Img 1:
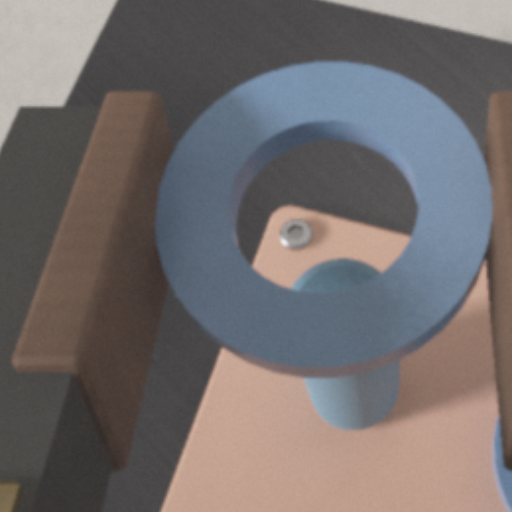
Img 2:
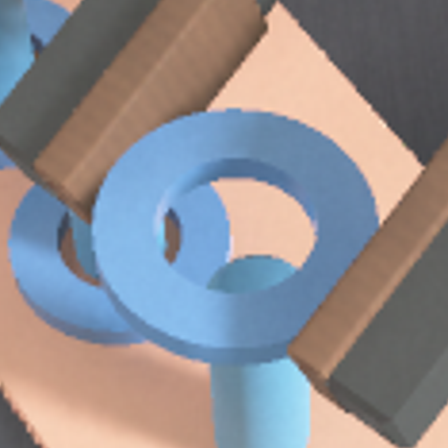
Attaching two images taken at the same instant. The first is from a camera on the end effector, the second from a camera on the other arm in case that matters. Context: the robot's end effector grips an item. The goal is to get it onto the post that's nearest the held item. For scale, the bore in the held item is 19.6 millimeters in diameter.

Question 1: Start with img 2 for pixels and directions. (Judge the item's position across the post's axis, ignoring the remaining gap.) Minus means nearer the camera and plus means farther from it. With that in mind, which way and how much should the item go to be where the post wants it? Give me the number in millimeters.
+3.6 mm
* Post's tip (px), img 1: (340, 307)
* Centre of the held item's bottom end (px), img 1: (327, 220)
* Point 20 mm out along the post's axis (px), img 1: (329, 242)
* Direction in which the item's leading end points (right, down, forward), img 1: [0.03, 0.43, 0.90]
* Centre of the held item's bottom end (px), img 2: (236, 244)
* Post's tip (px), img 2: (257, 292)
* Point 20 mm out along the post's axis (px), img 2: (255, 200)
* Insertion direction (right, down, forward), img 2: [0.00, 0.49, 0.87]
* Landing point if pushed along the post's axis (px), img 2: (239, 316)
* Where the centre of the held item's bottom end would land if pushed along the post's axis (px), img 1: (336, 274)
